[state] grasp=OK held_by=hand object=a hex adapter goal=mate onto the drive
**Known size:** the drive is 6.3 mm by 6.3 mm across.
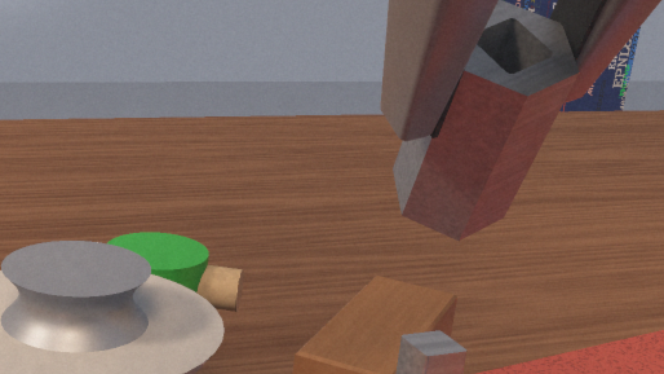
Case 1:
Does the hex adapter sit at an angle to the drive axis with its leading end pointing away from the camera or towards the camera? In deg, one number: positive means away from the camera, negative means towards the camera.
31.9
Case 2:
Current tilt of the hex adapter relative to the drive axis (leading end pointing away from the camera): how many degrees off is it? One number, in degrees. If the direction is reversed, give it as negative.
31.9
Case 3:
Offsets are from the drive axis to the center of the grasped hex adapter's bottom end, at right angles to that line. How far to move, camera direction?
2.4 mm toward the camera.
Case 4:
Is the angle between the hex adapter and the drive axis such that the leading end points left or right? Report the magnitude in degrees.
9.8° left
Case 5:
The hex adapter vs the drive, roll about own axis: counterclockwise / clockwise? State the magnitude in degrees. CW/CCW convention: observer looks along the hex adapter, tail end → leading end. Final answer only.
12.8° counterclockwise
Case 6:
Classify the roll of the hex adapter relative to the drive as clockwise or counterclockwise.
Counterclockwise
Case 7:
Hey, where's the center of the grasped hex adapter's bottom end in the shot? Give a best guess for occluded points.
(446, 194)
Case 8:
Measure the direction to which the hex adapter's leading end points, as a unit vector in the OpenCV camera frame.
[-0.09, 0.60, 0.80]
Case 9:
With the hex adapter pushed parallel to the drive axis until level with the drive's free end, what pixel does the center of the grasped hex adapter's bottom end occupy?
(424, 333)
